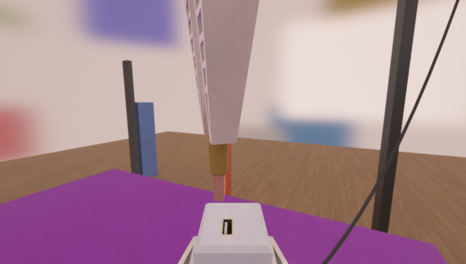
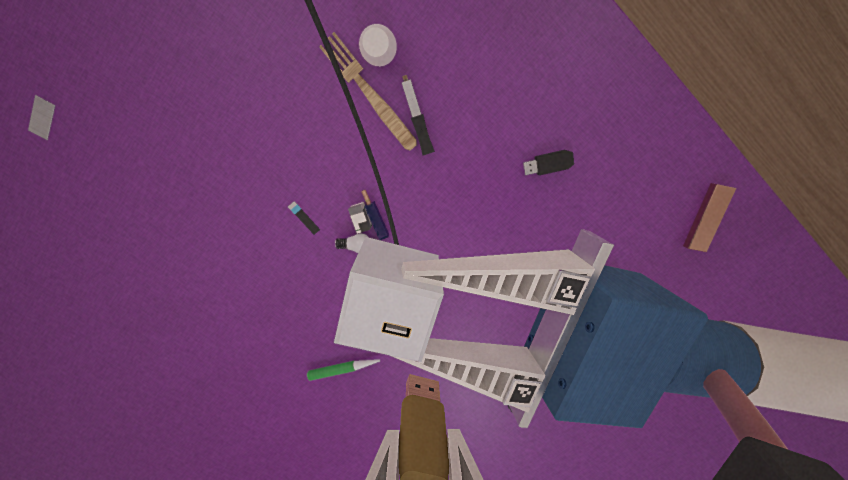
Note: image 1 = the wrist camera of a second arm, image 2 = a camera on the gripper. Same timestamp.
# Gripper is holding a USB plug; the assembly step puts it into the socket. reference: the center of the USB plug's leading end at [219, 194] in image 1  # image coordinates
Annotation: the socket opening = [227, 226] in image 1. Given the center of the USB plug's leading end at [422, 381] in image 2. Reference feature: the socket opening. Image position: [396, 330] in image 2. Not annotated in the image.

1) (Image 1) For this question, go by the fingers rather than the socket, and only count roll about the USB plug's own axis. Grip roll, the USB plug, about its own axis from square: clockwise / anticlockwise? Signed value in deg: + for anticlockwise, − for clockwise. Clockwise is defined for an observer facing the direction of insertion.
-18
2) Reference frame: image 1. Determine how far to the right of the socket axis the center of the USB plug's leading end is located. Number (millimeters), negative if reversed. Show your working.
Leading end at [219, 194], socket at [227, 226]
Gap along the axis ≈ 26.0 mm
Pushed straight in, it lands at [220, 243]
Its miss has a component of 6.9 px to the left
Scale that way ≈ 1.95 px/mm
Offset = 6.9 / 1.95 = 3.5 mm
So: -3.5
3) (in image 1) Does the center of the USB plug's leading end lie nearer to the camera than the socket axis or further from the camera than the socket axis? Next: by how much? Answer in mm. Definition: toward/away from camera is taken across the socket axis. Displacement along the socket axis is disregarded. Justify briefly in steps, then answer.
Image 1: leading end at [219, 194], socket at [227, 226]
Image 2: leading end at [422, 381], socket at [396, 330]
Let g be the gap along the axis, d the offset away from image 1's camera, and s the offset to the right in image 1
s ≈ -3.6 mm
In image 1 it looks 13.4 mm out along the axis: 0.8 g + 0.59 d + 0.01 s = 13.4
In image 2 it looks 12.1 mm across the axis (right is positive): -0.99 d + 0.1 s = 12.1
Solving: g = 26.1 mm, d = -12.6 mm
So: nearer, 12.6 mm
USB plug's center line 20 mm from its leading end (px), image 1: [219, 151]
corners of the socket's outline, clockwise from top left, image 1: [223, 219], [231, 219], [231, 234], [222, 234]
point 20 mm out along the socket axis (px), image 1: [227, 192]
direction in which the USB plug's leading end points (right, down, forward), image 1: [0.00, 0.98, 0.19]
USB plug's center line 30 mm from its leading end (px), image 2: [423, 450]
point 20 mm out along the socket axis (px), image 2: [393, 358]
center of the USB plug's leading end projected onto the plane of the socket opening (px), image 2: [422, 341]
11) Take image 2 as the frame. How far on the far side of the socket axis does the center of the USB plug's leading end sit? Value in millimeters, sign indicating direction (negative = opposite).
5.6
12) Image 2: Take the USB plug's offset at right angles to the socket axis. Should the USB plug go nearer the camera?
Yes
